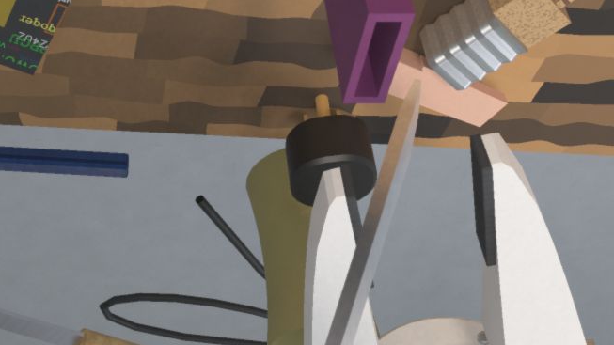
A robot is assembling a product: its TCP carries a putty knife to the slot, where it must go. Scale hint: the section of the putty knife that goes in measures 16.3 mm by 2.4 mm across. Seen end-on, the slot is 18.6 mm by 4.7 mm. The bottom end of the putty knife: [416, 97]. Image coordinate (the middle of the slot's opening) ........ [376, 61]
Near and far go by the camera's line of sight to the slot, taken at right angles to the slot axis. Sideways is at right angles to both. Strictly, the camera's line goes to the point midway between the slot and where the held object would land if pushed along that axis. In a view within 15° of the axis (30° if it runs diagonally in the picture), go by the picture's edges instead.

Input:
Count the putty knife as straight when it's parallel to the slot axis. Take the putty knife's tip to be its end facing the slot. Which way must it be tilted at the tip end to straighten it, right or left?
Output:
left

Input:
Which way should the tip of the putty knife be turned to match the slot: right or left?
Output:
Left

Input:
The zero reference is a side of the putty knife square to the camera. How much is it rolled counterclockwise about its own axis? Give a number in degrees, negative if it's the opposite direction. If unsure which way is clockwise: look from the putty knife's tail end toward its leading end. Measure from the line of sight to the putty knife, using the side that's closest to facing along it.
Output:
7

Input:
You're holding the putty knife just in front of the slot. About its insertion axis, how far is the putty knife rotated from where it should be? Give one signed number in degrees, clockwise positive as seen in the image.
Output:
-13°

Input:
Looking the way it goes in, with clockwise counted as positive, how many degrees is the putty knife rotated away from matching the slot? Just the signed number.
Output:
-13

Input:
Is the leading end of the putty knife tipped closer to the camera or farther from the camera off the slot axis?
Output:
closer

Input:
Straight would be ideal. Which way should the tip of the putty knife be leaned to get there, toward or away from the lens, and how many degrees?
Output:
Away from the lens, 7°
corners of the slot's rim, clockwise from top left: [376, 21], [402, 21], [377, 97], [353, 97]
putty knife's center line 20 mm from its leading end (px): [386, 193]
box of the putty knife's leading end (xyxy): [412, 78, 421, 115]
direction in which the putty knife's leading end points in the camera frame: [0.35, -0.90, 0.27]
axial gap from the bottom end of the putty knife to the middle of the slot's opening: 10 mm
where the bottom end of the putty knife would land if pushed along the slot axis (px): [407, 60]
